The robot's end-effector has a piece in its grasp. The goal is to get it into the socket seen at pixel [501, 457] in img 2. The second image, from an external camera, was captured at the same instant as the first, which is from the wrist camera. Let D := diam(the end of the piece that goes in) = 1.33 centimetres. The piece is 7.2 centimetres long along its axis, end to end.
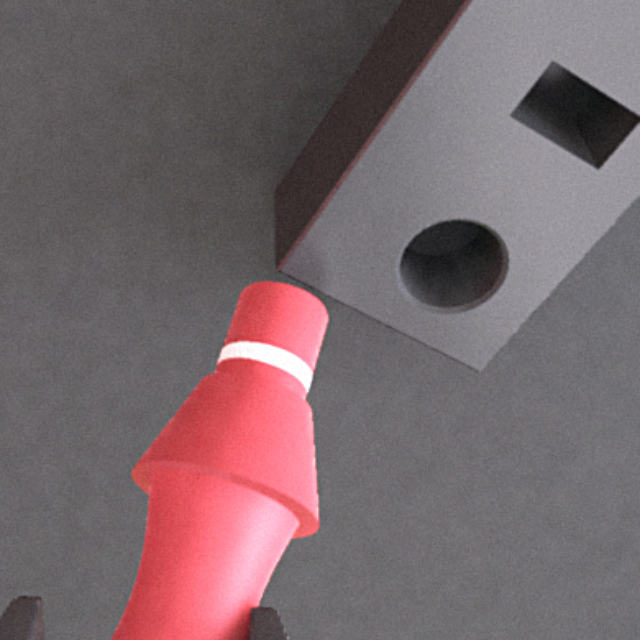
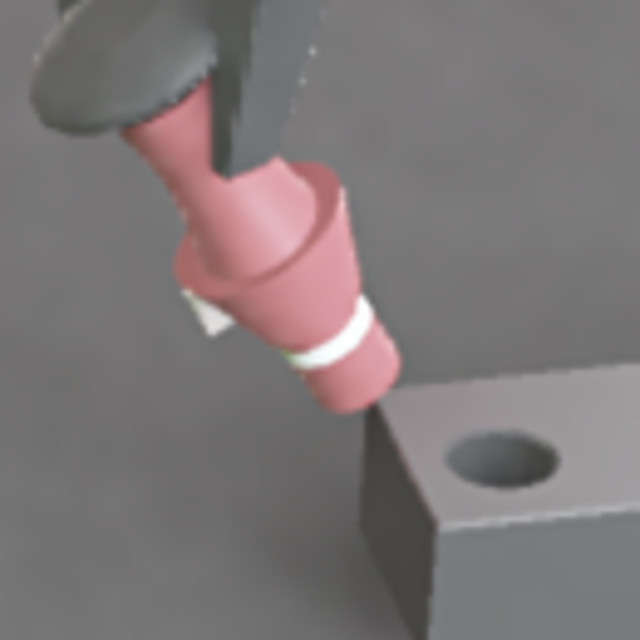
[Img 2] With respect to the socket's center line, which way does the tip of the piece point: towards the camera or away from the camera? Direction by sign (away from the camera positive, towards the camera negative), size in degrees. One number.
10
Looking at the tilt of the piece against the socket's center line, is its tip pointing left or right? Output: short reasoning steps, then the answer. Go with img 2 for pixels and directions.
Tip at (358, 380)
50 mm back along its center line: (191, 132)
If it were straight, that would be at (379, 67)
The difference has a component of 181.8 px left
At about 7.29 px/mm, that's 181.8 / 7.29 = 24.9 mm
Its rear end leans asin(24.9 / 50) = 30° that way, so its tip points right
So: right
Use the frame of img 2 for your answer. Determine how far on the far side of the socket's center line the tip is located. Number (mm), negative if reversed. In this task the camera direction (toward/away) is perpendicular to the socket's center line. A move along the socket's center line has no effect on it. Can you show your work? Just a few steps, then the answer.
Img 2: tip at (358, 380), socket at (501, 457)
Img 1: tip at (284, 304), socket at (452, 267)
Let g be the gap along the axis, d the offset away from img 2's camera, and s the offset to the right in img 2
s ≈ -21.0 mm
In img 2 it looks 9.6 mm out along the axis: 0.85 g + 0.53 d + 0.01 s = 9.6
In img 1 it looks -0.9 mm out along the axis: 0.56 g - 0.76 d - 0.34 s = -0.9
Solving: g = 3.4 mm, d = 13.1 mm
So: 13.1
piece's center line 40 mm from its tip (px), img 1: (205, 563)
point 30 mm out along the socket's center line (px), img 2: (518, 272)
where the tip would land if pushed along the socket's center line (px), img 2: (357, 400)
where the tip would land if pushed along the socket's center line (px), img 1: (284, 291)
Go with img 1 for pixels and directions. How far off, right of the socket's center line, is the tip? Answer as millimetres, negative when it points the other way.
-24.8
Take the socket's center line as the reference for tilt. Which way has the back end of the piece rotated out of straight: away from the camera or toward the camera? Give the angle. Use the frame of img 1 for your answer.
Away from the camera, 25°
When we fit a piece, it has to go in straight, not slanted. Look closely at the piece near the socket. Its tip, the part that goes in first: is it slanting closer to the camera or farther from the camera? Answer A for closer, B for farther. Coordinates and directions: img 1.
A
